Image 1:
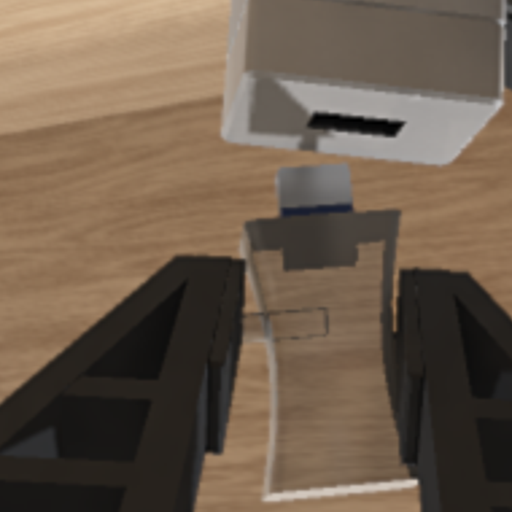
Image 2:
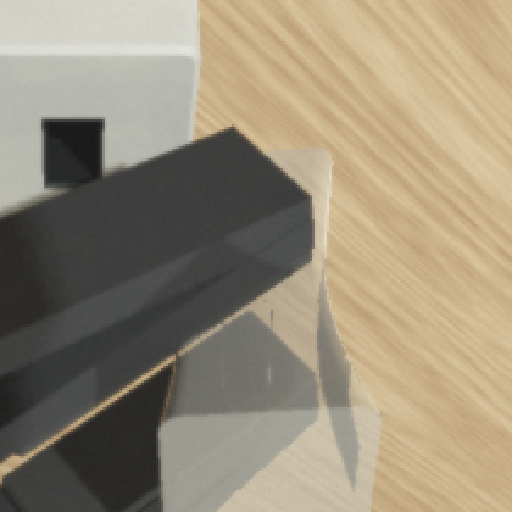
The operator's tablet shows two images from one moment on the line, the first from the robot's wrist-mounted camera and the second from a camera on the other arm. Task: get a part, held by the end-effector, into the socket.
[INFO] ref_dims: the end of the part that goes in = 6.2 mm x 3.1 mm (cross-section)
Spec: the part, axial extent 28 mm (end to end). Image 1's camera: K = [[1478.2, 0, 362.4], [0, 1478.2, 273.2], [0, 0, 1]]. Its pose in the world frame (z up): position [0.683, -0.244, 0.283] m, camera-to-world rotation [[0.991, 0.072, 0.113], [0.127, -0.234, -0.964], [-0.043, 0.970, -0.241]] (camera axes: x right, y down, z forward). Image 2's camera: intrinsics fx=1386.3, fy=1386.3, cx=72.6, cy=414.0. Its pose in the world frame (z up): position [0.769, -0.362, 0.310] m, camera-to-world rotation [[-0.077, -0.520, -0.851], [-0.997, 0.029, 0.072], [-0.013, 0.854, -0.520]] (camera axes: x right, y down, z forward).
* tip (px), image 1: [311, 170]
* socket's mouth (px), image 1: [355, 124]
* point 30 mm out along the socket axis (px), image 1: [336, 502]
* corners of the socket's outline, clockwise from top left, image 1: [317, 112], [402, 122], [391, 136], [309, 127]
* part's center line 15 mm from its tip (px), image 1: [328, 339]
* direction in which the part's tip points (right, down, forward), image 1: [-0.10, -0.98, 0.19]
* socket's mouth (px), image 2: [73, 154]
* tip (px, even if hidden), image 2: [231, 176]
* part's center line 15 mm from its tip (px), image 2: [249, 326]
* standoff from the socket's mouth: 1 mm
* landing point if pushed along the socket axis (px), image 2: [230, 169]
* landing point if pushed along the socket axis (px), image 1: [311, 163]
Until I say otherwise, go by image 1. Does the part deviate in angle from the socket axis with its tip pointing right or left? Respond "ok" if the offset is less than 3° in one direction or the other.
left
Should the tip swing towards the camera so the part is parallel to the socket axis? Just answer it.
no
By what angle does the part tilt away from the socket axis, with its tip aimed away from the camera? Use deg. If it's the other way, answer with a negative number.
-2
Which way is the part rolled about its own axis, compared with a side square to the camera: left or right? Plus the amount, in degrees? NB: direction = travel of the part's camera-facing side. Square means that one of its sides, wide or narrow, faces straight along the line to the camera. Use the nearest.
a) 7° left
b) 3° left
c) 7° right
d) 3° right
c
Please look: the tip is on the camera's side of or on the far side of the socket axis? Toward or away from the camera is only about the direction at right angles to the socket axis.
far side
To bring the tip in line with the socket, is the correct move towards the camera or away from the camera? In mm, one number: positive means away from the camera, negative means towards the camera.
-11
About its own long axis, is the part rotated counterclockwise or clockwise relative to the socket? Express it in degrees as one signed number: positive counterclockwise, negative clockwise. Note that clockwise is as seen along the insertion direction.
5
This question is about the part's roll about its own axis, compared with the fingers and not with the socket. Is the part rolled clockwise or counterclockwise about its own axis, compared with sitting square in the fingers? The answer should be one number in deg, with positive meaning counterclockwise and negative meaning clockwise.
-5
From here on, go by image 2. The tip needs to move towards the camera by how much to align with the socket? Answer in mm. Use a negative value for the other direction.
2
